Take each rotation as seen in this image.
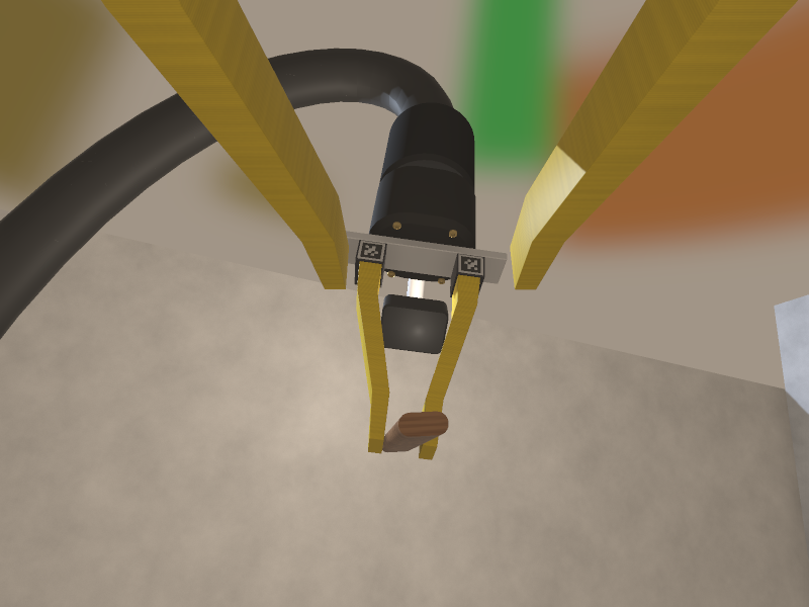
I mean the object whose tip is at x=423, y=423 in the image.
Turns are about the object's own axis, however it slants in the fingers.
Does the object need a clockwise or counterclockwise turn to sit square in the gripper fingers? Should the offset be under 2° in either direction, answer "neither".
Clockwise
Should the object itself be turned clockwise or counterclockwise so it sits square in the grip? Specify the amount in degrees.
10° clockwise
